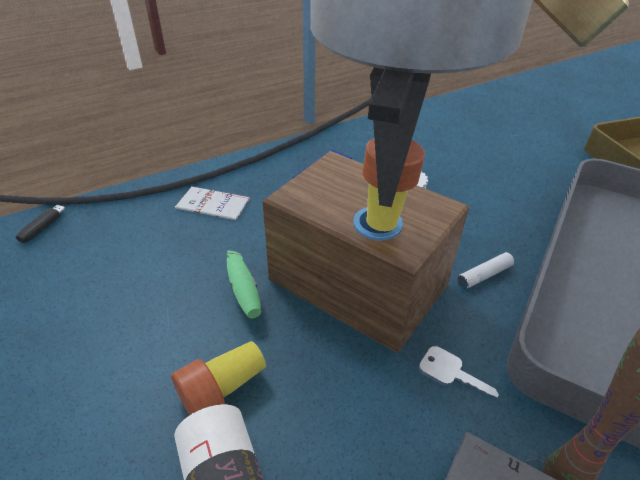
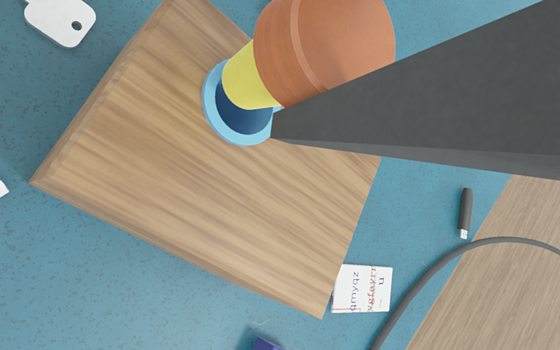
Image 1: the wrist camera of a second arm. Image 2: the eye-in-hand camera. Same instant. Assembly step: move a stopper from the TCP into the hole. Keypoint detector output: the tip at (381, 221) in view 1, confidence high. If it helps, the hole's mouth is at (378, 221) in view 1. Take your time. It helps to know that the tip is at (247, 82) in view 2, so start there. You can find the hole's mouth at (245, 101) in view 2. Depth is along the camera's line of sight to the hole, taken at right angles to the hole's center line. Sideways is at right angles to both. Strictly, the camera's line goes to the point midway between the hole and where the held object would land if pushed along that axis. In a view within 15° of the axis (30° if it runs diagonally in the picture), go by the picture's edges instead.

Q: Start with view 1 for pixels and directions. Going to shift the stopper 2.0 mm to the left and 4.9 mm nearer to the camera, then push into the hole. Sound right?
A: Not yet. That move goes the wrong way. Tilt the stopper's rear end 3 degrees to the left, pivoting on its tip. Move the stopper 2.0 mm to the left and 4.9 mm further from the camera. Then guide it straight in.
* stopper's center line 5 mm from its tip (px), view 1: (383, 214)
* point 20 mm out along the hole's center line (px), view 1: (381, 192)
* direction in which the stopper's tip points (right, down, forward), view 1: [-0.07, 0.76, 0.65]
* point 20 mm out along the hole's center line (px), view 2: (283, 87)
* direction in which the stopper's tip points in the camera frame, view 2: [-0.54, 0.01, 0.84]
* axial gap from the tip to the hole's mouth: 3.9 mm
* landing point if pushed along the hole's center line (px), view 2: (240, 84)
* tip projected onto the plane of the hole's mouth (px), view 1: (381, 227)
